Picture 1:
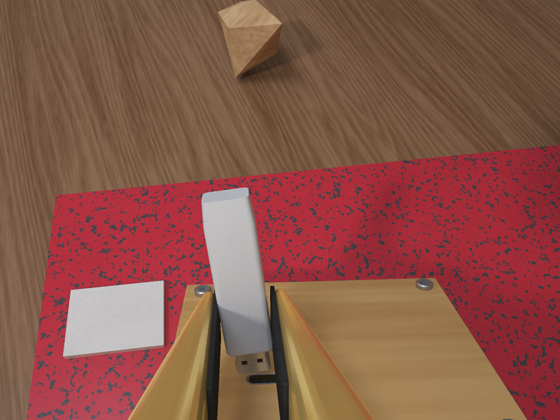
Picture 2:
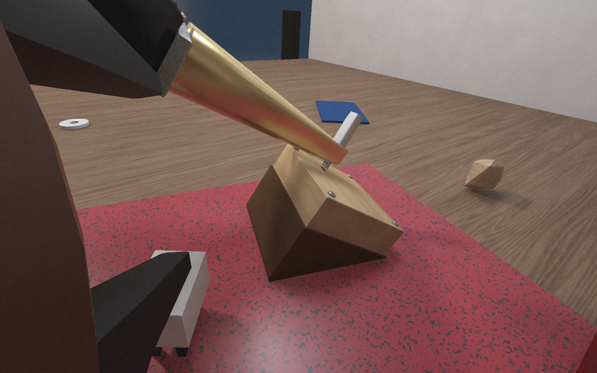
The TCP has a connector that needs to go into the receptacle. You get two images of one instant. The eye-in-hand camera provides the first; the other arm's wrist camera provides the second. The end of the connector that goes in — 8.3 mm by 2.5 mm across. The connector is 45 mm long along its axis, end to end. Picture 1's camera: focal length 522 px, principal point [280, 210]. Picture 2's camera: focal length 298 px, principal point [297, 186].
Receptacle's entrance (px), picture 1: [266, 378]
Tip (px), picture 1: [253, 369]
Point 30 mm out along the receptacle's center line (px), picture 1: [264, 266]
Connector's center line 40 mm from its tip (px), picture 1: [228, 215]
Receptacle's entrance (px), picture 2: [323, 169]
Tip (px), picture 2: [324, 166]
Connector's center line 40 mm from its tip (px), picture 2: [353, 120]
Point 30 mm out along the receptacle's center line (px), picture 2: [346, 135]
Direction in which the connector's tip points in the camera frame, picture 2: [-0.51, 0.84, 0.18]
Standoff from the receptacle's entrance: 1 mm
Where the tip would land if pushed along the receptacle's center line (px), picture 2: [323, 168]
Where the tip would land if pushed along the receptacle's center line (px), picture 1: [254, 374]
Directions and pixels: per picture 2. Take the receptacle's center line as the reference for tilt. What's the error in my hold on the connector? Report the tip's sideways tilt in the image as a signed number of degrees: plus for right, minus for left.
3°
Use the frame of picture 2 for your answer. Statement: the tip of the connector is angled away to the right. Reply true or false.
true
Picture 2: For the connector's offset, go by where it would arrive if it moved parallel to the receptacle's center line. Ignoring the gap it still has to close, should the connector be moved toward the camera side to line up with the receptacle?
Yes
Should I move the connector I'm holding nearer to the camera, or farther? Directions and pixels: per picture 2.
I should move it nearer.
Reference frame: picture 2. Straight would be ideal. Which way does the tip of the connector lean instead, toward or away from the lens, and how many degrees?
Toward the lens, 6°
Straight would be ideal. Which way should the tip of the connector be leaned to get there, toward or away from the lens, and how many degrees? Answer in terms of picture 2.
Away from the lens, 6°
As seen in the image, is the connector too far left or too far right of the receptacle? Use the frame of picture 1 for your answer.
Too far left
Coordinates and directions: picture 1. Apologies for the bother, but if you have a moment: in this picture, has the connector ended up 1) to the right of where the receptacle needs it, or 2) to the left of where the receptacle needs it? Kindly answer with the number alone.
2
